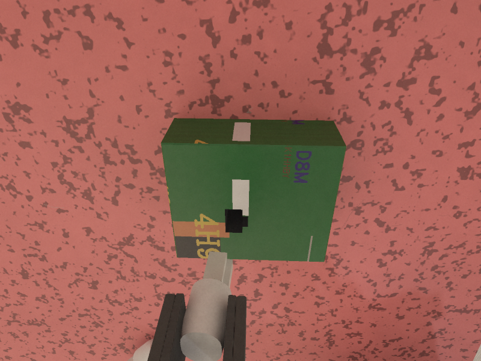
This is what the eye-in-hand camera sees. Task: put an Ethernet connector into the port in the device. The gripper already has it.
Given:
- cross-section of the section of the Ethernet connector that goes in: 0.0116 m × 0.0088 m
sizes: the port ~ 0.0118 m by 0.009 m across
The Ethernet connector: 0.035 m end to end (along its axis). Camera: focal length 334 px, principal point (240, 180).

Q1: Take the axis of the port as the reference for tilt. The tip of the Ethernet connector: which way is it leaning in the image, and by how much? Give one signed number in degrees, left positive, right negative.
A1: -3°
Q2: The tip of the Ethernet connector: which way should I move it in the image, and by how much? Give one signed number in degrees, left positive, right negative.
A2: 3°
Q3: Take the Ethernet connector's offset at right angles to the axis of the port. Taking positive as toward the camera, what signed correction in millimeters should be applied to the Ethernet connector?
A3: +12.0 mm
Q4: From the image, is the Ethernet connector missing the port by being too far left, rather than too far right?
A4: Yes
